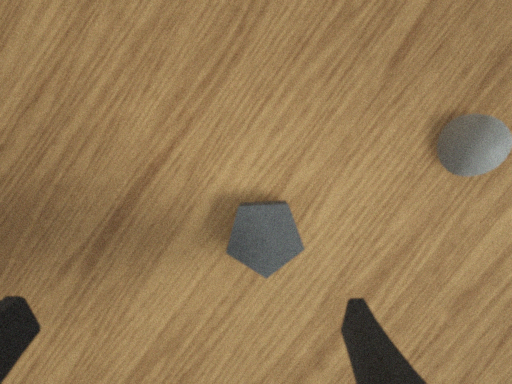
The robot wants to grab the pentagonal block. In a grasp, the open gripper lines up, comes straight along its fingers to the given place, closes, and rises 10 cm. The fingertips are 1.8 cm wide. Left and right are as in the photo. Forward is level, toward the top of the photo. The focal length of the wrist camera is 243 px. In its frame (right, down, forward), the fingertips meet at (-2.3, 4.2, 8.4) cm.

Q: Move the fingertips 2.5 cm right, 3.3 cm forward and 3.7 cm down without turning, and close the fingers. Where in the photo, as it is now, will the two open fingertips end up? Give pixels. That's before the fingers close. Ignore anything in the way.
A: (149, 202) and (370, 204)

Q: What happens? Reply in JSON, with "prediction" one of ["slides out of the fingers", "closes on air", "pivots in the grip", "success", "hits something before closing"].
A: {"prediction": "success"}

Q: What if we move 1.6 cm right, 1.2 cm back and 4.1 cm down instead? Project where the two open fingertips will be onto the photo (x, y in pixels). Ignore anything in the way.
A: (138, 286) and (344, 287)

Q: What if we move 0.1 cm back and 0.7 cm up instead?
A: (13, 327) and (352, 329)

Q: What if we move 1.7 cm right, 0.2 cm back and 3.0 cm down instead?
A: (129, 277) and (358, 279)

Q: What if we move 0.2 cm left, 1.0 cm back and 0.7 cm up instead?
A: (11, 353) and (346, 355)

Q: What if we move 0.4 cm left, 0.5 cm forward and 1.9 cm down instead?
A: (62, 274) and (318, 276)

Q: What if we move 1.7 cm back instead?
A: (37, 357) and (342, 358)
